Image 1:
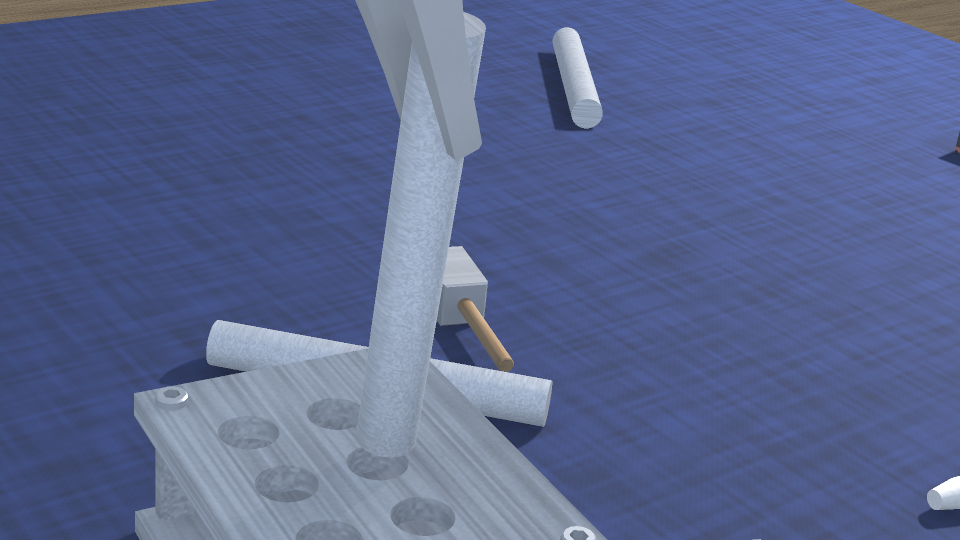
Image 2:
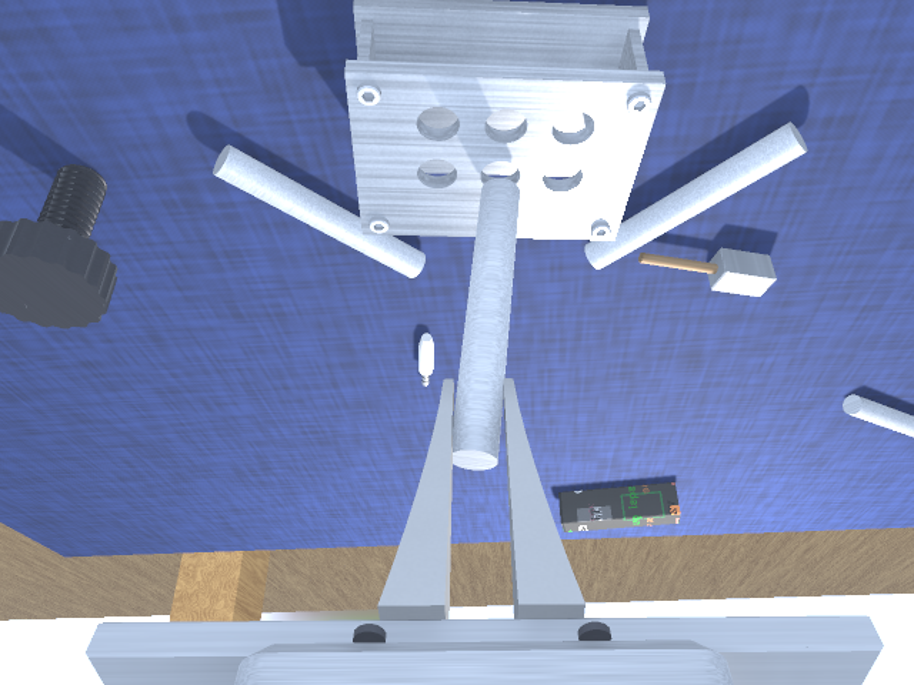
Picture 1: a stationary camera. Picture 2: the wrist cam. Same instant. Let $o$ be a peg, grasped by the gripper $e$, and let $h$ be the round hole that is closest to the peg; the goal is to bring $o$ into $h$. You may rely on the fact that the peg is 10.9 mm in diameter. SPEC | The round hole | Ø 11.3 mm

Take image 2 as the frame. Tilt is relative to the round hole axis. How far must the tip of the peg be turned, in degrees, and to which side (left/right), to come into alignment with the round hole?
6 degrees, left
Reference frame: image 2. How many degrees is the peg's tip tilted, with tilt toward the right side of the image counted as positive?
6°
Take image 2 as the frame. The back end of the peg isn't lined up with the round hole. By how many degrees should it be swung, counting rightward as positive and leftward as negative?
+6°
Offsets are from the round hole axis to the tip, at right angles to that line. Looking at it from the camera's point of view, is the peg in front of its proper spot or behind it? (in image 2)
behind
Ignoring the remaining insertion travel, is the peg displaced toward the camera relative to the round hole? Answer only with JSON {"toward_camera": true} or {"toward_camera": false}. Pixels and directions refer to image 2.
{"toward_camera": false}
